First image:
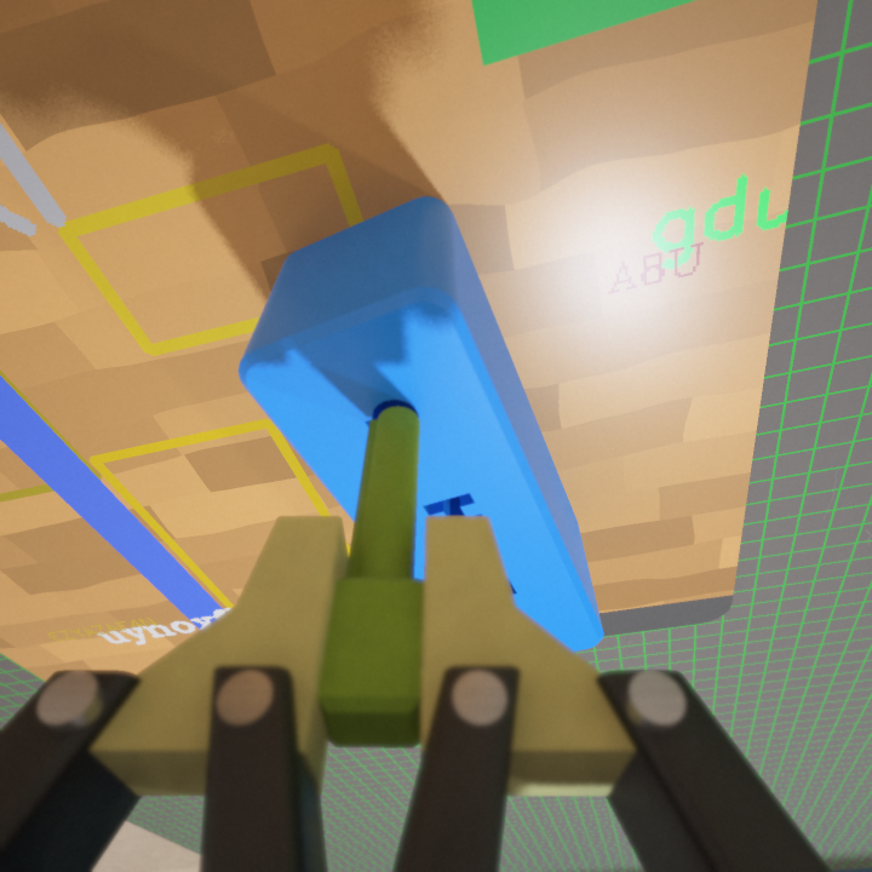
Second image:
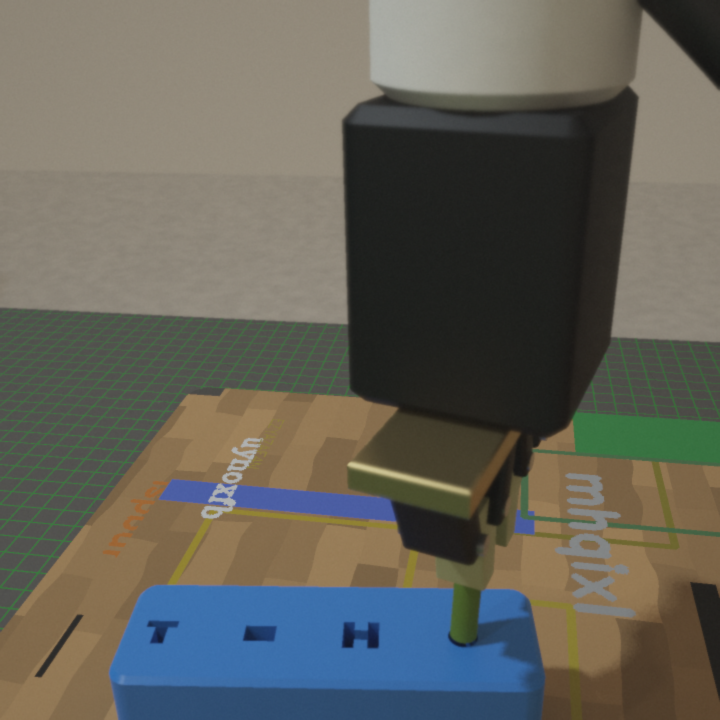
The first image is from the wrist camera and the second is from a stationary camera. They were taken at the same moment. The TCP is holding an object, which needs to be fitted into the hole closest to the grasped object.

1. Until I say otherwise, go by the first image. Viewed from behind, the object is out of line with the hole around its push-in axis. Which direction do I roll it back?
Counterclockwise

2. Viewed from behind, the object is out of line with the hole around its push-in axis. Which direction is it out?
Clockwise

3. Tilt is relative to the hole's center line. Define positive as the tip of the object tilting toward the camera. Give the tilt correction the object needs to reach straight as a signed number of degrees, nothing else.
2

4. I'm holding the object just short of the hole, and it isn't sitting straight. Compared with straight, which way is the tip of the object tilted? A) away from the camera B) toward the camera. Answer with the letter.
A

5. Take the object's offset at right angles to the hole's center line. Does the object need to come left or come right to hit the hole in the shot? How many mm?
Left, 0.6 mm

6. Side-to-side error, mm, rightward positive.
0.6 mm
